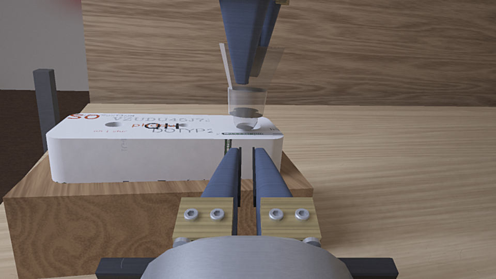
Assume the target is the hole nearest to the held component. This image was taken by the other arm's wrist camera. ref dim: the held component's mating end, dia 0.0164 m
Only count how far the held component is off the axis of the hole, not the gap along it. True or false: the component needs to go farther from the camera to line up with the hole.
True
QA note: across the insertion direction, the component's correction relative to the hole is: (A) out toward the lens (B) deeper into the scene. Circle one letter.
B
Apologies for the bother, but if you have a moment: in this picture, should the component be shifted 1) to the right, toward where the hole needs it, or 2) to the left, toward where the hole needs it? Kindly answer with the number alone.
1
